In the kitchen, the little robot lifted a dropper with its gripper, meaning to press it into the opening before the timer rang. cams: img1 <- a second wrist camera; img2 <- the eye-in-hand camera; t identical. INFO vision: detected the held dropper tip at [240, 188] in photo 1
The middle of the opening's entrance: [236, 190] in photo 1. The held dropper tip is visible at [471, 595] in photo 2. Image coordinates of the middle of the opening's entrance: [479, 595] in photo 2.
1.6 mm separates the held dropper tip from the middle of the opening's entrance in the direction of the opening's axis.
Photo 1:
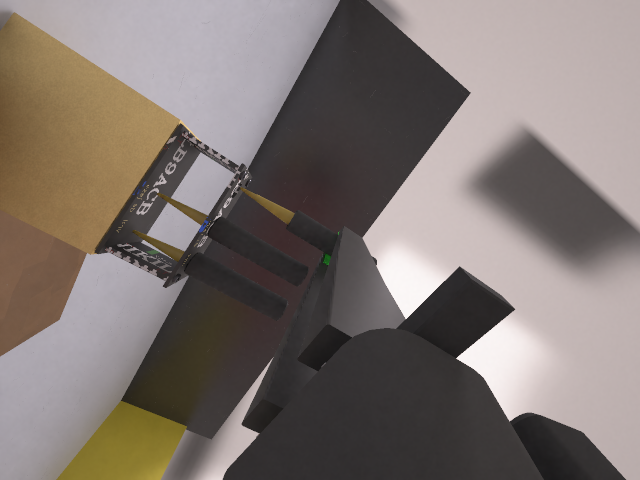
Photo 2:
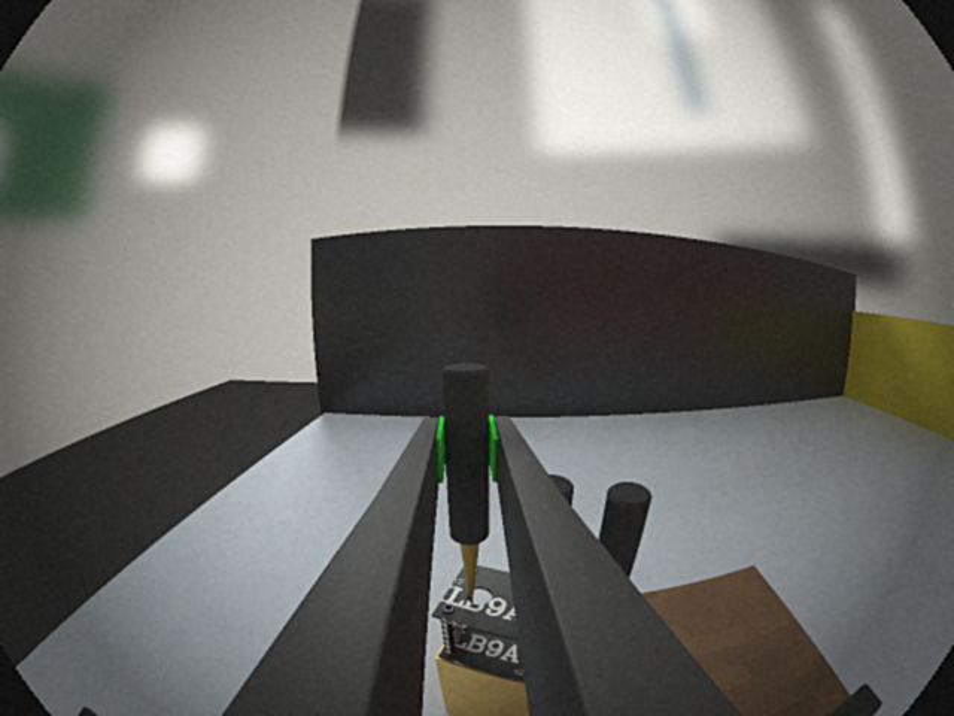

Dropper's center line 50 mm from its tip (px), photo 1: [307, 228]
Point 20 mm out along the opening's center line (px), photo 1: [264, 207]
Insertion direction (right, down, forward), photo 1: [-0.83, -0.52, -0.20]
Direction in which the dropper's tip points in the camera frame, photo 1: [-0.83, -0.51, -0.22]
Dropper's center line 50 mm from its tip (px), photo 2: [468, 509]
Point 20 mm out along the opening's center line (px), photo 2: [478, 566]
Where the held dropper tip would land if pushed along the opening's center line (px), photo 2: [471, 597]
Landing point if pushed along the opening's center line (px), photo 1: [238, 186]

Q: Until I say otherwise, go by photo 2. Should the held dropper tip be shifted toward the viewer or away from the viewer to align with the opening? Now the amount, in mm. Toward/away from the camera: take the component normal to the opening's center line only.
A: Away, 1.4 mm

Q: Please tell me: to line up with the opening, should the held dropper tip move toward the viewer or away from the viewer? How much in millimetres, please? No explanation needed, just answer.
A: Away, 1.4 mm

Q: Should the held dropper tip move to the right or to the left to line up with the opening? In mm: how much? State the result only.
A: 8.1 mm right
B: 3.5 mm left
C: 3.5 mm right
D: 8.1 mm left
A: C

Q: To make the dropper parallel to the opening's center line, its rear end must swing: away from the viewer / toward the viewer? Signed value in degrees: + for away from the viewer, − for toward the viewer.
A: -0.9

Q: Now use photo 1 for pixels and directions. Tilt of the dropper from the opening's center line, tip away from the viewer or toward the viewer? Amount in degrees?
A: Toward, 0.8°
